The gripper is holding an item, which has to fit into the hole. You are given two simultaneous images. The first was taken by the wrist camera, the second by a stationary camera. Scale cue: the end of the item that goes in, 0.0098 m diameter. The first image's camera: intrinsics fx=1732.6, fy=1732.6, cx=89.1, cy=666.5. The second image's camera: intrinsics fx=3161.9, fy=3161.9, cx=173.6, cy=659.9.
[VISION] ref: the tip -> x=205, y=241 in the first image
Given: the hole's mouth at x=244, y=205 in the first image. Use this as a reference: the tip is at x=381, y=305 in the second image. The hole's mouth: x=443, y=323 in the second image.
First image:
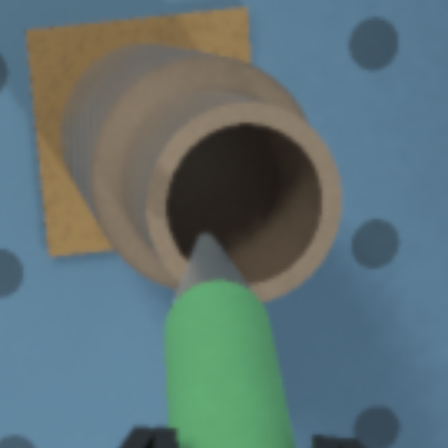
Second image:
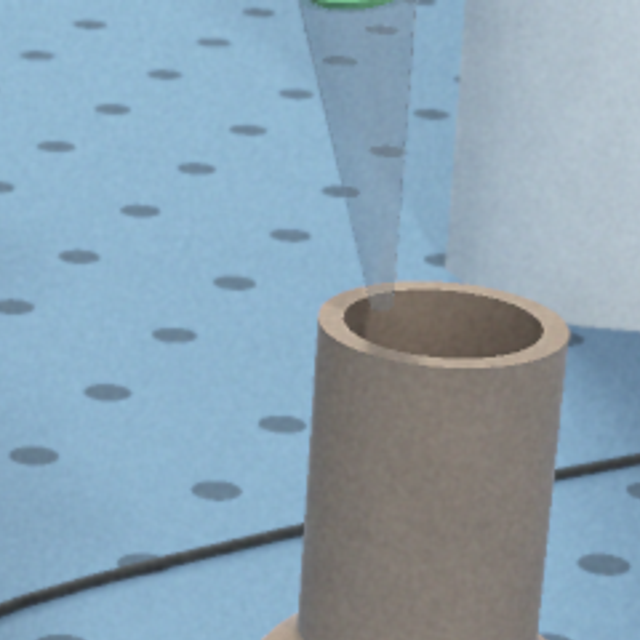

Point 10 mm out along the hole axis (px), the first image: x=258, y=215
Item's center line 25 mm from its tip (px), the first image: x=215, y=317
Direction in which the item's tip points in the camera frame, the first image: [0.02, -0.51, 0.86]
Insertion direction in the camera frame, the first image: [-0.07, -0.36, 0.93]
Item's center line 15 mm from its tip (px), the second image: x=369, y=143
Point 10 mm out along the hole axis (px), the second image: x=452, y=211
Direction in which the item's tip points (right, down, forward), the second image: [0.11, 0.84, 0.54]
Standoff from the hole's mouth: 2 mm
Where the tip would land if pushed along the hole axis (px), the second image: x=380, y=326
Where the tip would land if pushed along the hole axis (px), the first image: x=203, y=239
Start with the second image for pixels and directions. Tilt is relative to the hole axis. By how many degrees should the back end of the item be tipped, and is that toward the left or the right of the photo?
8°, toward the right.
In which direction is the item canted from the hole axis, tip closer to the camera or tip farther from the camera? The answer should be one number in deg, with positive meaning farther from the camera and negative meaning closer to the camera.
7
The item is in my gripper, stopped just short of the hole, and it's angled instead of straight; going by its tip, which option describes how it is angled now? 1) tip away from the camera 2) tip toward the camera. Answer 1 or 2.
1
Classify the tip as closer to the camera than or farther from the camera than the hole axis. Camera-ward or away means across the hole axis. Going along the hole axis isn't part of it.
Closer
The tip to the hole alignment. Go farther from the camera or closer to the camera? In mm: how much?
2 mm farther
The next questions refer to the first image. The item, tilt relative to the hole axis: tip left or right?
Right
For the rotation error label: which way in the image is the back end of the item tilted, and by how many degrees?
Left, 5°
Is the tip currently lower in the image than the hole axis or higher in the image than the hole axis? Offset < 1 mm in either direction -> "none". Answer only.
Lower
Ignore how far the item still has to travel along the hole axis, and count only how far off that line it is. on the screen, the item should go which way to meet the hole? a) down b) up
b
